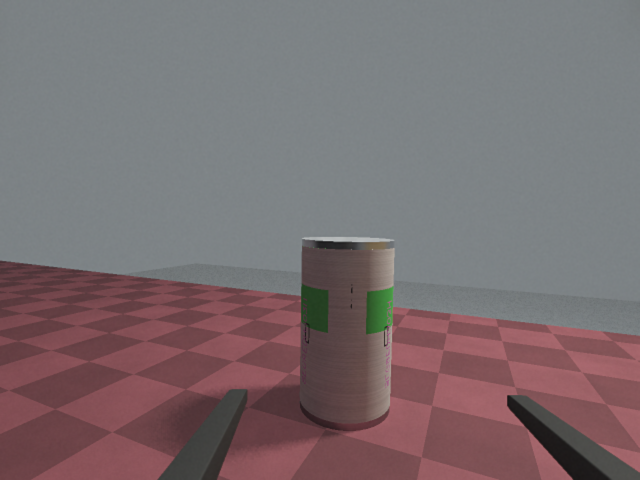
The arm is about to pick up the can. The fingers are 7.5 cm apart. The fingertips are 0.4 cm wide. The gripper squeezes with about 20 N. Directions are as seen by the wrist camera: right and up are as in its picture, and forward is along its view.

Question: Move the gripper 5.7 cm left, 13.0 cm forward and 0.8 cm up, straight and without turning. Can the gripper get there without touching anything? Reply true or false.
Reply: false

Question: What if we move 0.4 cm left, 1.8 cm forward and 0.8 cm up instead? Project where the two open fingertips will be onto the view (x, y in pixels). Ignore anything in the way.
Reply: (246, 348) and (465, 352)
